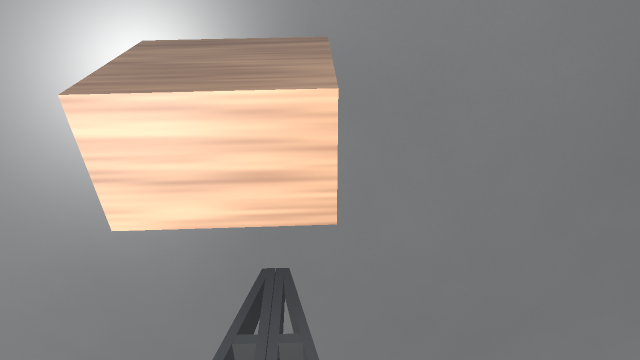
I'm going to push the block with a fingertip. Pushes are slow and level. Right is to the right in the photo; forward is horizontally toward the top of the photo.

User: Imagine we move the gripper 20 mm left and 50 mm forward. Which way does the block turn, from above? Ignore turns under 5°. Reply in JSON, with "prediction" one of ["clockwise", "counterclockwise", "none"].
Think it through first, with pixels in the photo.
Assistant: The push goes from (276, 277) to (176, 123).
In the photo, it goes mostly up.
The center of mass is at (230, 124). Projected to the push's height, it's at (236, 109).
The push's line passes left of the center of mass.
Pushing up, left of the center of mass, turns it clockwise.
Answer: {"prediction": "clockwise"}
